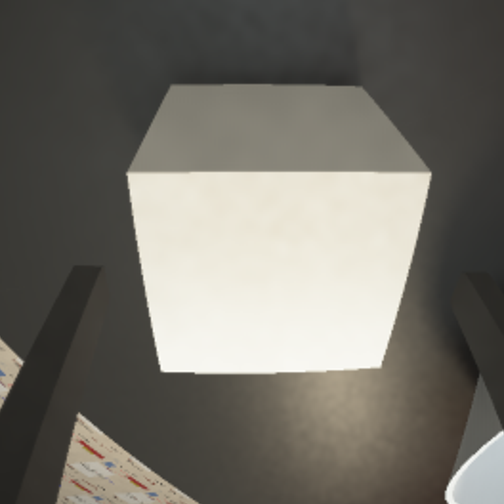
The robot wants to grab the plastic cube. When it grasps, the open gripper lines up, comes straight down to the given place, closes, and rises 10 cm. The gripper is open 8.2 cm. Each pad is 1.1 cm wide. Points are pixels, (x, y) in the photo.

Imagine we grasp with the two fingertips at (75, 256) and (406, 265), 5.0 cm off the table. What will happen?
It's held firmly, and lifts cleanly.
